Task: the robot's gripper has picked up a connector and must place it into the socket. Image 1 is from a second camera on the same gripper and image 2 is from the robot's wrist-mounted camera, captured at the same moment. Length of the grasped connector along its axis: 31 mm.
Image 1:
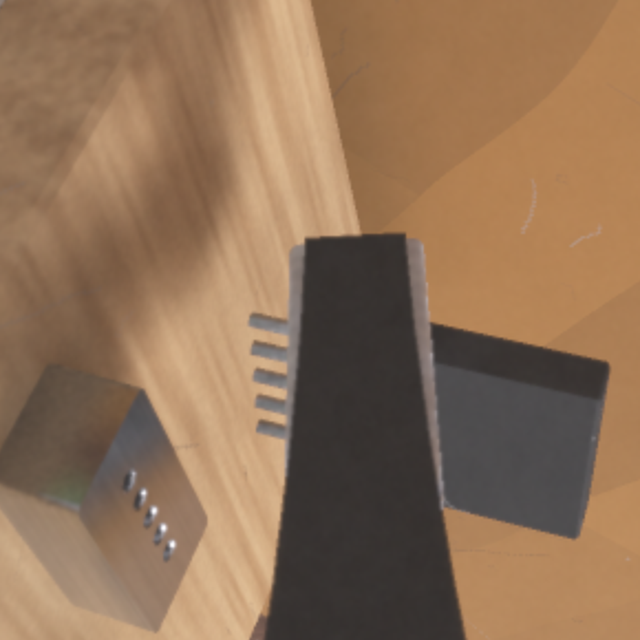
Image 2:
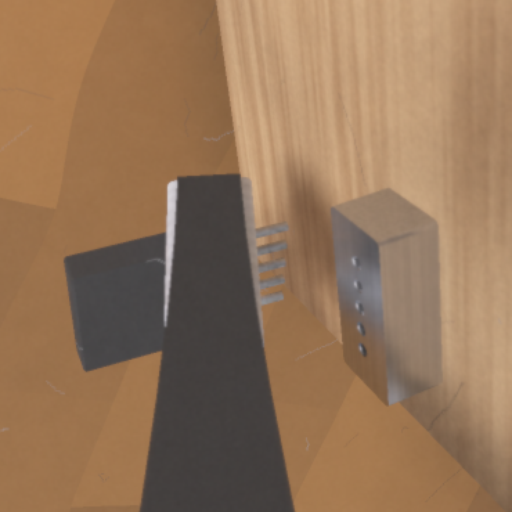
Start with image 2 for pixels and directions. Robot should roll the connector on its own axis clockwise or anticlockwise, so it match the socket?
anticlockwise

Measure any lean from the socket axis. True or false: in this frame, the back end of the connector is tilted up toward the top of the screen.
True

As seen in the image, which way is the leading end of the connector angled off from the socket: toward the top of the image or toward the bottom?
bottom

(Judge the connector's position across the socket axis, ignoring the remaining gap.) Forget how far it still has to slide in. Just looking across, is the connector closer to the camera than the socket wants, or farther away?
farther away

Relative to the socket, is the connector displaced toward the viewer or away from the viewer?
Away from the viewer

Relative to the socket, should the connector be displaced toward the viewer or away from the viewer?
Toward the viewer

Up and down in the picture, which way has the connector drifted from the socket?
Up
